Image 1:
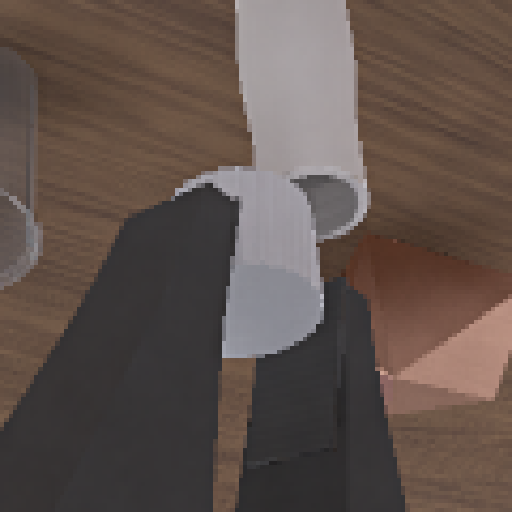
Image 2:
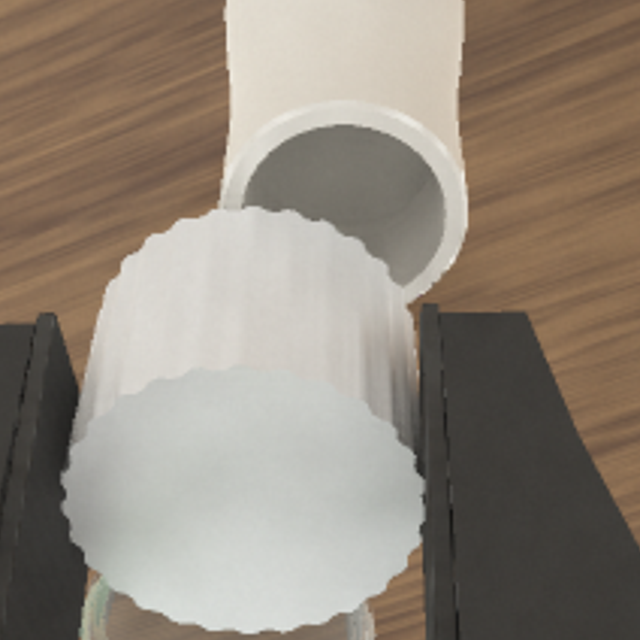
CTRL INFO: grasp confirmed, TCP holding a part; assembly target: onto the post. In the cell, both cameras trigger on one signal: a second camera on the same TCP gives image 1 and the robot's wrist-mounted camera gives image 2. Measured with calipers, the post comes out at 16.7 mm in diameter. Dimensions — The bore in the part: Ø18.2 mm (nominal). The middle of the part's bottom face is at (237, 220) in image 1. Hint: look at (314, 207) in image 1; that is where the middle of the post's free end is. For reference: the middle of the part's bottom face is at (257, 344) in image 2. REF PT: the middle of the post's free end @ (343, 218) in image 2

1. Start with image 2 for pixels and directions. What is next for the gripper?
Shift the part 5.5 mm to the right and 10.2 mm toward the viewer. Then push it straight on.
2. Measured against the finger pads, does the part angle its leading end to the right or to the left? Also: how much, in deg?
Left, 1°
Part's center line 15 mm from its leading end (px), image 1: (243, 301)
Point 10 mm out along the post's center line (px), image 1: (320, 259)
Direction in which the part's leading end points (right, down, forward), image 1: [-0.20, -0.75, 0.64]
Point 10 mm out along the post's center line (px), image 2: (343, 305)
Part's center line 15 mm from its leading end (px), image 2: (246, 488)
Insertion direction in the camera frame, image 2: [0.00, -0.65, 0.76]
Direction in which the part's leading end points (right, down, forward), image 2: [-0.01, -0.65, 0.76]
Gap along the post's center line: 0.8 mm
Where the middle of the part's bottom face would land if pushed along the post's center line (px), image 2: (257, 338)
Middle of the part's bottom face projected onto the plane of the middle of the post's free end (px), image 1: (236, 216)
